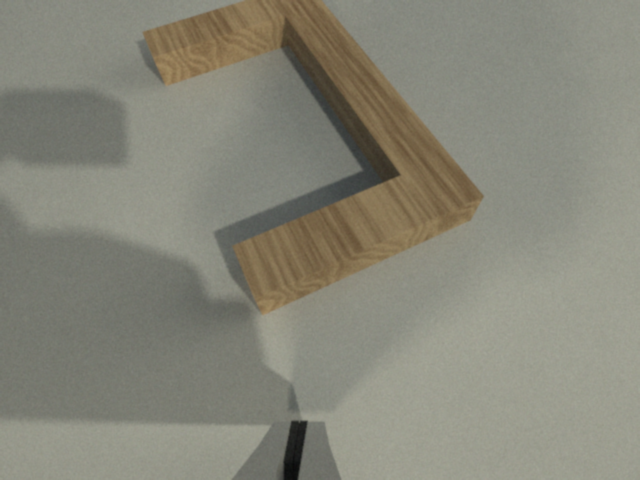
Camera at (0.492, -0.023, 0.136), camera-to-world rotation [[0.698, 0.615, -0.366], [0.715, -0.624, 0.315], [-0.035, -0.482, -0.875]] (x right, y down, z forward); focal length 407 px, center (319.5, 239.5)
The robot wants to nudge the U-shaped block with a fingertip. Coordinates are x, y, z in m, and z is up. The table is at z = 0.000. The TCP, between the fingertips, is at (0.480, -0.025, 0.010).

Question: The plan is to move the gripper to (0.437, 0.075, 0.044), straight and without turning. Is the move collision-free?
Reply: Yes.

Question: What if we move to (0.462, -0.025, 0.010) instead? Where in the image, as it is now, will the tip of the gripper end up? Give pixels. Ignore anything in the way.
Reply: (259, 387)
